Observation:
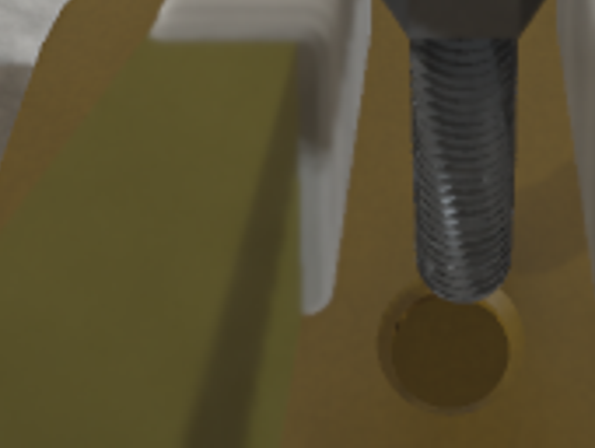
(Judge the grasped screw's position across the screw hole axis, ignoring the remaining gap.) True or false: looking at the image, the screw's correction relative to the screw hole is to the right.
False

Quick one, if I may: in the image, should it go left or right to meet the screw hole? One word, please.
left

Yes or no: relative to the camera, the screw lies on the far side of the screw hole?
Yes

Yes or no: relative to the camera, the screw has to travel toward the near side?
Yes
